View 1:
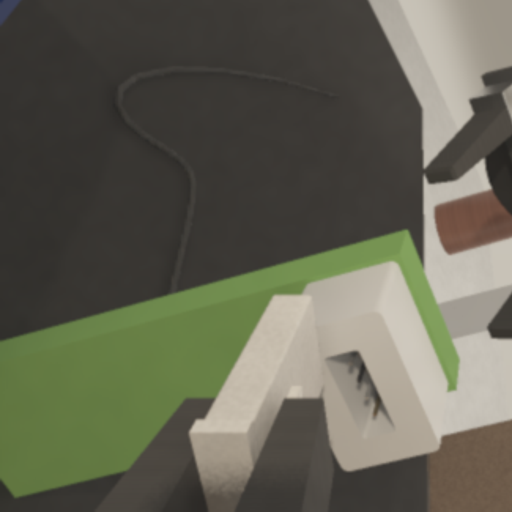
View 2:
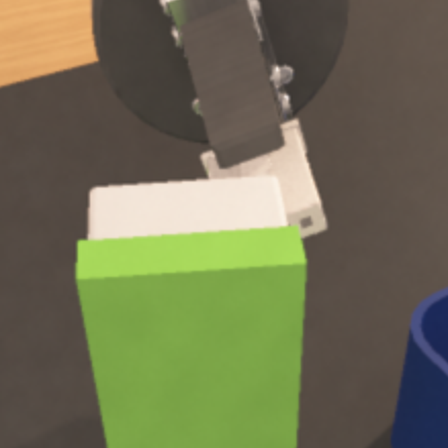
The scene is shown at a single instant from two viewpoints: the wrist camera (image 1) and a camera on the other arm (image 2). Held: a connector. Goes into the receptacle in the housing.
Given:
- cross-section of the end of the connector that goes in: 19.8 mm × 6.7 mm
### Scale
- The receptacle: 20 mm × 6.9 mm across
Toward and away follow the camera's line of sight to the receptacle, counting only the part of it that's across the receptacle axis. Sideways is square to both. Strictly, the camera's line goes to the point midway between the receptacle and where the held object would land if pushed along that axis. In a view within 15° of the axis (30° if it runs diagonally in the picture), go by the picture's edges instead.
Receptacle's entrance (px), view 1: [361, 395]
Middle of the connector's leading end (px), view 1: [299, 341]
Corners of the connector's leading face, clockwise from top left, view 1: [272, 294], [312, 294], [324, 384], [287, 384]
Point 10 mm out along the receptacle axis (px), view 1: [348, 437]
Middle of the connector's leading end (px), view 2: [274, 233]
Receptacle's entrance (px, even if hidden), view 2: [187, 230]
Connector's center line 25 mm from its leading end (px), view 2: [256, 163]
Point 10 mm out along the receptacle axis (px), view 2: [184, 199]
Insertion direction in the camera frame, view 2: [0.06, 0.75, -0.66]
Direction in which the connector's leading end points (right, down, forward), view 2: [0.10, 0.75, -0.66]
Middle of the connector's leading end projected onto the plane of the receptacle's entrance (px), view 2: [276, 242]
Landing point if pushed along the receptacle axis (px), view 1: [304, 330]
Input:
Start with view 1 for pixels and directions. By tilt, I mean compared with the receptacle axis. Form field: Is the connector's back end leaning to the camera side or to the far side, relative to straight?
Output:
The back end leans 2° to the far side.
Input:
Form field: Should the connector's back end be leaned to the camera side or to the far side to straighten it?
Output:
The back end should be leaned 2° to the camera side.
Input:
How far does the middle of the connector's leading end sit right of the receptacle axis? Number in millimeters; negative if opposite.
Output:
-14.0
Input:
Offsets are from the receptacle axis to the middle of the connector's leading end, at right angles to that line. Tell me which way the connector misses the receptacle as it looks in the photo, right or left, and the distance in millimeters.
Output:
Left, 14.0 millimeters
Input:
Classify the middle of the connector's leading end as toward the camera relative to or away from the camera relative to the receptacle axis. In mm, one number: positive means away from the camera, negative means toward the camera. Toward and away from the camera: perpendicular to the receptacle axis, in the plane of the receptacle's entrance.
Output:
-10.1
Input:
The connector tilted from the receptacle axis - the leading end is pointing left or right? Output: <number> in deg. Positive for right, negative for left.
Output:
-1
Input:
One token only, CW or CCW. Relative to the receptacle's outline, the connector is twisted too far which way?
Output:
CW
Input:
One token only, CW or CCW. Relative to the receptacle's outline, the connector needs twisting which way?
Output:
CCW
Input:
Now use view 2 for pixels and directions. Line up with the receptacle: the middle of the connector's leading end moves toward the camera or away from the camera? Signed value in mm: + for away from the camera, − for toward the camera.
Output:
-5.9
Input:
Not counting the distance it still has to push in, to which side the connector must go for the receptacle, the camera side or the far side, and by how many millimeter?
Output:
To the camera side, 5.9 mm.
